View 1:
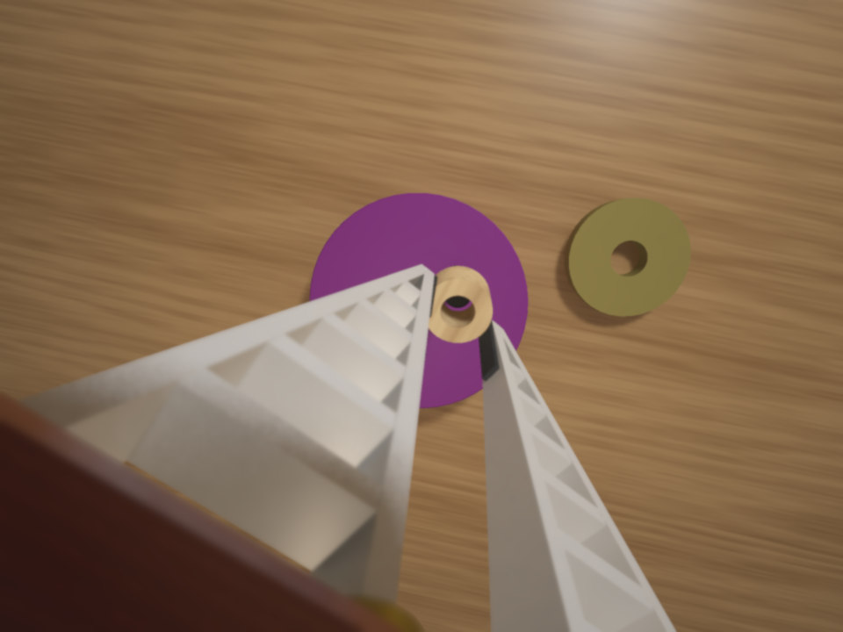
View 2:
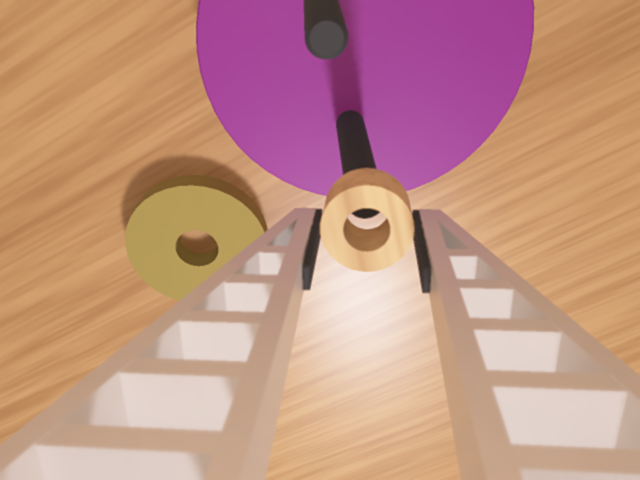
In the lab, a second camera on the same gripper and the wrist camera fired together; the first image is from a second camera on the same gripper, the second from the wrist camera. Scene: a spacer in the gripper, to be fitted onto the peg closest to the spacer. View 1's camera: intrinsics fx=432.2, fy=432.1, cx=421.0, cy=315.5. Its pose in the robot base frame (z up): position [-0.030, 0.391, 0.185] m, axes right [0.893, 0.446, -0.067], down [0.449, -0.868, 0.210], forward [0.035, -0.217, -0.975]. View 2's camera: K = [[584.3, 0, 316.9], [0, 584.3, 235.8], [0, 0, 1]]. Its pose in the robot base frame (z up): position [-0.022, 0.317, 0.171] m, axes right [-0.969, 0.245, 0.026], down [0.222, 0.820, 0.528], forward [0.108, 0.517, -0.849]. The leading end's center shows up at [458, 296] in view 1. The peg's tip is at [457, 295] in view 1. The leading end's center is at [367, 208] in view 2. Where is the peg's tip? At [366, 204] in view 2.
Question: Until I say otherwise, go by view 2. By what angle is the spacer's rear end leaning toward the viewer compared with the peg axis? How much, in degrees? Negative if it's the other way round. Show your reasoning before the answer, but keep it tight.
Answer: Leading end at [367, 208]
10 mm back along its center line: [366, 227]
If it were straight, that would be at [372, 235]
The difference has a component of 8.0 px toward the viewer
At about 4.61 px/mm, that's 8.0 / 4.61 = 1.7 mm
Its rear end leans asin(1.7 / 10) = 10° that way, so its leading end points away from the viewer
So: 10
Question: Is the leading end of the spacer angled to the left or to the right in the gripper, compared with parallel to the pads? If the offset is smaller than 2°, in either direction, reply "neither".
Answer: neither
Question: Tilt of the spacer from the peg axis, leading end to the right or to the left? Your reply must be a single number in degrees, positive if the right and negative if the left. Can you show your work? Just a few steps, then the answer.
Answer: Leading end at [367, 208]
10 mm back along its center line: [366, 227]
If it were straight, that would be at [372, 235]
The difference has a component of 4.0 px to the left
At about 5.46 px/mm, that's 4.0 / 5.46 = 0.7 mm
Its rear end leans asin(0.7 / 10) = 4° that way, so its leading end points to the right
So: 4
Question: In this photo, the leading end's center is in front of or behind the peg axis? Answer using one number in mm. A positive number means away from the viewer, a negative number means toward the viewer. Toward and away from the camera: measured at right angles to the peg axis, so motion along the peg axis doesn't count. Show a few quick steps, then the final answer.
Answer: Leading end at [367, 208], peg at [366, 204]
Gap along the axis ≈ 1.7 mm
Pushed straight on, it lands at [366, 204]
Its miss has a component of 0.0 px away from the viewer
Scale that way ≈ 4.33 px/mm
Offset = 0.0 / 4.33 = 0.0 mm
So: 0.0
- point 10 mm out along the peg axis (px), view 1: [458, 301]
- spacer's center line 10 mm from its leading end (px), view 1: [457, 310]
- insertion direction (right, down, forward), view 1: [0.07, -0.21, 0.98]
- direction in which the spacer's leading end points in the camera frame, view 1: [0.08, -0.39, 0.92]
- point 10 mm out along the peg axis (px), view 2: [371, 230]
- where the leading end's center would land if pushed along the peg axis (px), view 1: [457, 295]
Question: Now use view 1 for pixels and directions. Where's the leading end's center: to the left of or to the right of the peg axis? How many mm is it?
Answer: 0.0 mm
